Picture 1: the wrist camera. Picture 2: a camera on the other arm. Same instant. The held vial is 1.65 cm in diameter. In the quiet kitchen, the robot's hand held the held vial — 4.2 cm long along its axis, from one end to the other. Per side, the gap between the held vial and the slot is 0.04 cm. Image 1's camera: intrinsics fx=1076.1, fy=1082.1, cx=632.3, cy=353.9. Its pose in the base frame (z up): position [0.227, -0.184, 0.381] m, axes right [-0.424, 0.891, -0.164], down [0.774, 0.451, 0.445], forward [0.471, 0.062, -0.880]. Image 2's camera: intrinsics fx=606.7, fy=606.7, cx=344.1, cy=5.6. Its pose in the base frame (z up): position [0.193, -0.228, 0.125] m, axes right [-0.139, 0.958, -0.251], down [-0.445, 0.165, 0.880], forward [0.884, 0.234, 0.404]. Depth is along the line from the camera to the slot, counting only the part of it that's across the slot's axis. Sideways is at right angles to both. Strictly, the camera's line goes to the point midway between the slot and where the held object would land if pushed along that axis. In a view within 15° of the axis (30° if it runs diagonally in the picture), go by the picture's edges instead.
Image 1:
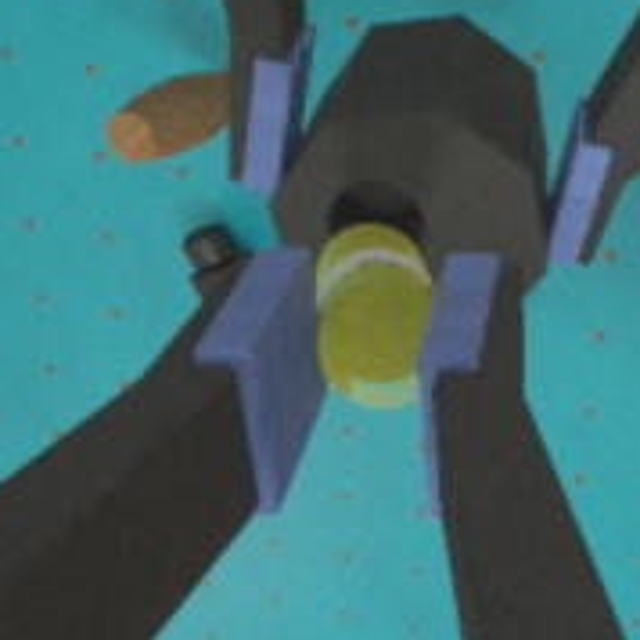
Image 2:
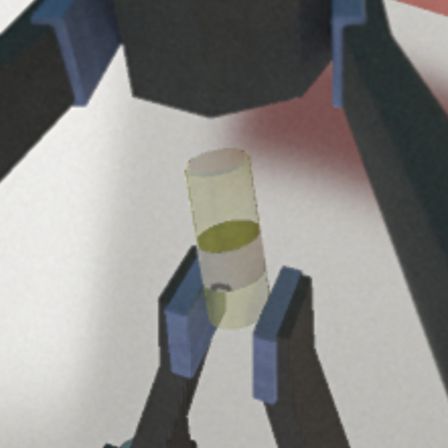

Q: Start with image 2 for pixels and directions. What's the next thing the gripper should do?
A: Swing the held vial's rear end 19.8 degrees away from the camera, pivoting on its tip. Shift the held vial 6.0 mm away from the camera. Then guide it straight in.
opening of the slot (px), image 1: (376, 226)
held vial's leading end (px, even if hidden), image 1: (370, 274)
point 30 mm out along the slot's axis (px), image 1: (352, 310)
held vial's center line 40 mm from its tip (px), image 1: (385, 341)
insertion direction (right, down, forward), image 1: [-0.07, -0.54, 0.84]
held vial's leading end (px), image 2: (216, 159)
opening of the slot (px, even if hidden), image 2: (203, 55)
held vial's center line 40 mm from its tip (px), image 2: (239, 302)
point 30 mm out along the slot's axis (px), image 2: (215, 152)
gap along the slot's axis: 27.3 mm
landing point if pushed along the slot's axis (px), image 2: (205, 68)
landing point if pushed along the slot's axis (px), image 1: (391, 201)
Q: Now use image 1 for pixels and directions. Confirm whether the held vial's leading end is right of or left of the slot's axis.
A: right
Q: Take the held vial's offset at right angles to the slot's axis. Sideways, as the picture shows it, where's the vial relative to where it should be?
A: Too far right
